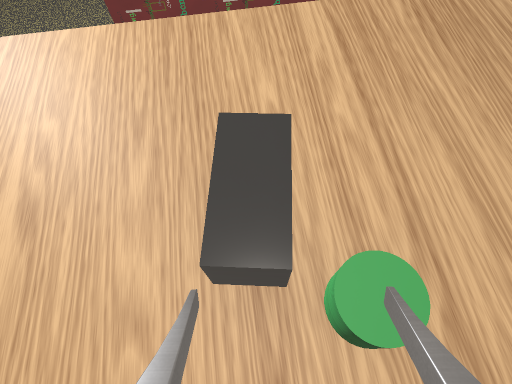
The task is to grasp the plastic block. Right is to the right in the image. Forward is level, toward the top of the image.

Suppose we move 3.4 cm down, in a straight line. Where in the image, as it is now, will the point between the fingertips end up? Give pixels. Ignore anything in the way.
(285, 307)

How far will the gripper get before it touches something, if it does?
About 2.2 cm

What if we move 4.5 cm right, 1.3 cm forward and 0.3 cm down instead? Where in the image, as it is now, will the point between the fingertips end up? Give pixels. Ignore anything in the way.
(405, 261)

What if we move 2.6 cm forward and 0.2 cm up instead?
(288, 226)
